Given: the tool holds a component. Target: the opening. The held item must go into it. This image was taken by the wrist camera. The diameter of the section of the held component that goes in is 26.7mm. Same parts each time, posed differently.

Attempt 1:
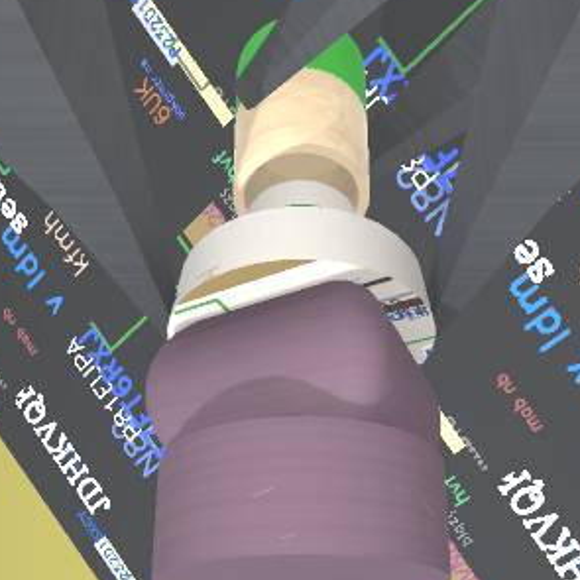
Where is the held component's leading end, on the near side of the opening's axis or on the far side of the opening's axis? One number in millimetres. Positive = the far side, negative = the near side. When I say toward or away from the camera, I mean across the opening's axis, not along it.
0.0
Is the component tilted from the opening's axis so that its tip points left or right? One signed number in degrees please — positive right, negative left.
0
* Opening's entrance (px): (301, 200)
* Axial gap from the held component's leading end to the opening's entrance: 6.3 mm

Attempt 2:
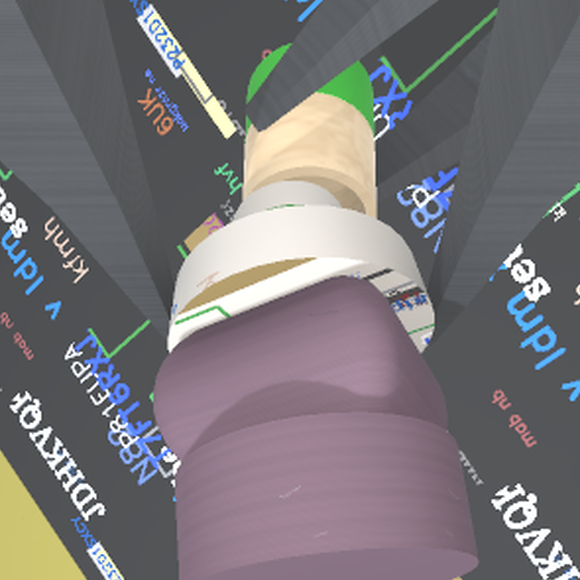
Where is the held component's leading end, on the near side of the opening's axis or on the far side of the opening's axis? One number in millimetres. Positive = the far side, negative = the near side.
-3.0
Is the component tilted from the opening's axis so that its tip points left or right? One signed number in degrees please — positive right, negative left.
-6
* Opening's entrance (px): (309, 221)
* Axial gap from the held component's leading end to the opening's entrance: 3.4 mm

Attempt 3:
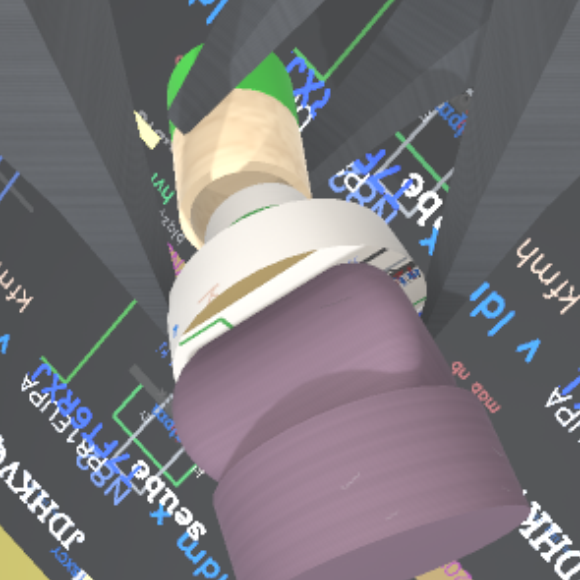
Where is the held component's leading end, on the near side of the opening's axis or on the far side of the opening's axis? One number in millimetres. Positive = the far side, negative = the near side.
-2.8
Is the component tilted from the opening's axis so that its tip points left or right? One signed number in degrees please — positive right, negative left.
-11
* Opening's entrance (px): (247, 217)
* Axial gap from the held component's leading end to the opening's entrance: 6.1 mm

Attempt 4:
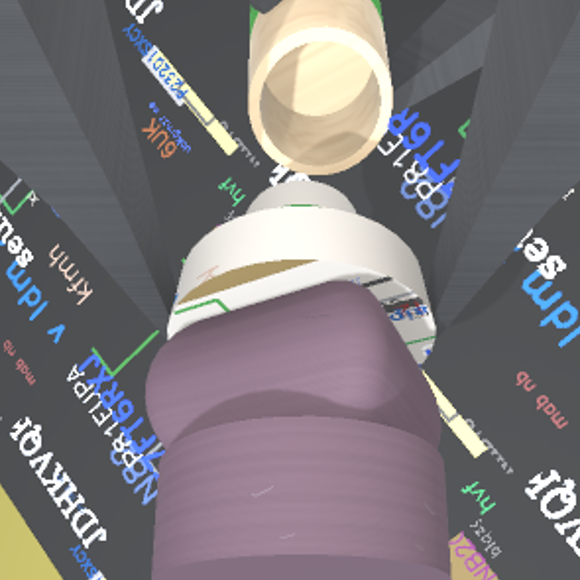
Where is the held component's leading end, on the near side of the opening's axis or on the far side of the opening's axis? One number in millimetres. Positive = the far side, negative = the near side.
14.8
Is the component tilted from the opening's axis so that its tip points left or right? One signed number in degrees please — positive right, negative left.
2
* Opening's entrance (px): (320, 108)
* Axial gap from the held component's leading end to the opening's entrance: 18.0 mm

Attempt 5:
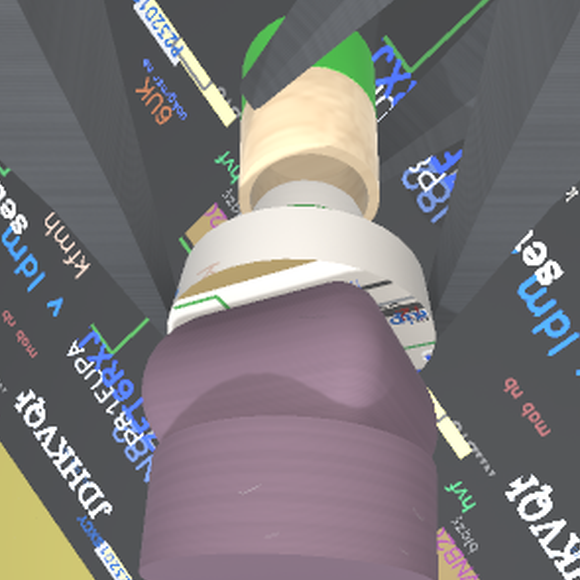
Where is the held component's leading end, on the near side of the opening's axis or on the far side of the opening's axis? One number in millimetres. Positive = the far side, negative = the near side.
3.3
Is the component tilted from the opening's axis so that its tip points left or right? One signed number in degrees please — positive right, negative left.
3
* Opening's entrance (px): (309, 202)
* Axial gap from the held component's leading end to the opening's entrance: 2.6 mm
